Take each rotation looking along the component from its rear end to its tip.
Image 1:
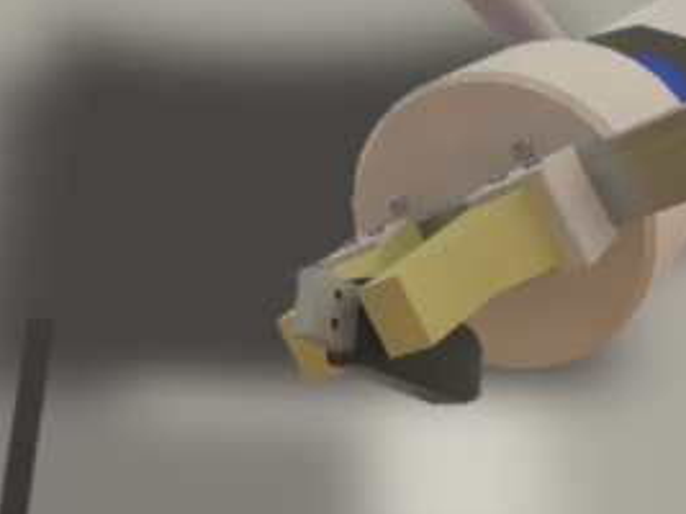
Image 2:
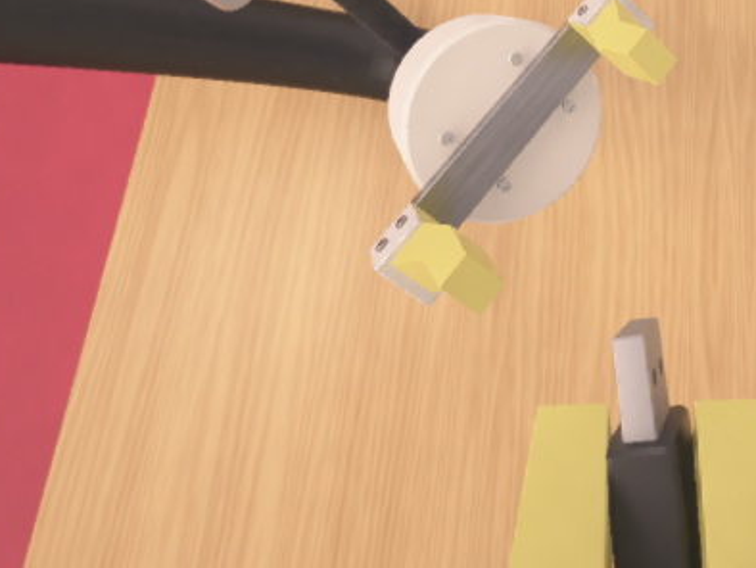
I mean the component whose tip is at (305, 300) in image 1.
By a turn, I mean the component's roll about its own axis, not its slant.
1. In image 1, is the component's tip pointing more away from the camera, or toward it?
Toward
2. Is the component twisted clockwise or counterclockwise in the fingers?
Counterclockwise
